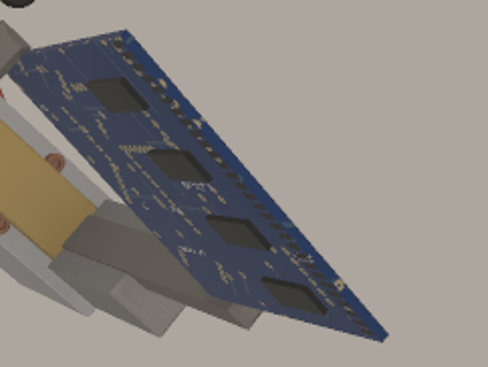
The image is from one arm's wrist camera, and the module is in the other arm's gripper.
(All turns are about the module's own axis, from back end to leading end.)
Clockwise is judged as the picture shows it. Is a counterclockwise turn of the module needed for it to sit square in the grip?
Yes
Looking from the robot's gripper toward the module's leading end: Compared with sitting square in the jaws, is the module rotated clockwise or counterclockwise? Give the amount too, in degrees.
5 degrees counterclockwise
